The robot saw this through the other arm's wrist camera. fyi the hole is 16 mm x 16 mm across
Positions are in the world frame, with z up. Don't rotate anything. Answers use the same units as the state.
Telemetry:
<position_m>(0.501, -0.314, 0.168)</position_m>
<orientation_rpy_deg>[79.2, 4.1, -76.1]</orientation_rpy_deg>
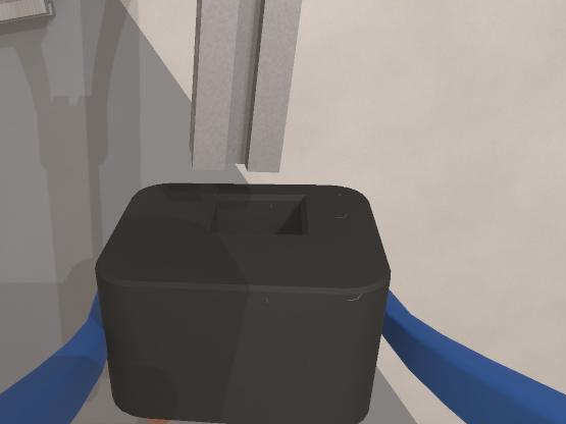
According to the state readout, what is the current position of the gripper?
(0.501, -0.314, 0.168)
